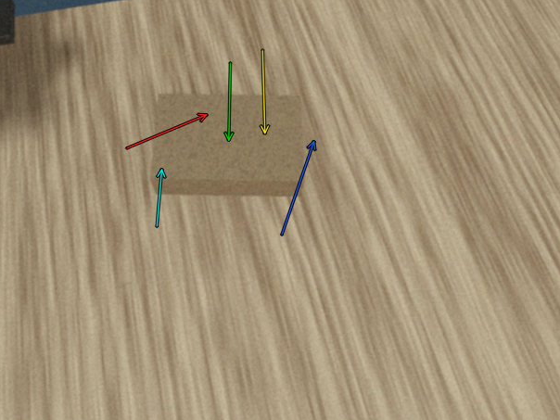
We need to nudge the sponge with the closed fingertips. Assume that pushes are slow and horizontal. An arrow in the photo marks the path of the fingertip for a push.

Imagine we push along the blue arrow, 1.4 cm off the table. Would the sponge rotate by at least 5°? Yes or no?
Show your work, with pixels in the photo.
The push goes from [281, 234] to [313, 141].
In the photo, it goes mostly up.
The center of mass is at [228, 144].
The push's line passes right of the center of mass.
Pushing up, right of the center of mass, turns it counterclockwise.
Answer: Yes
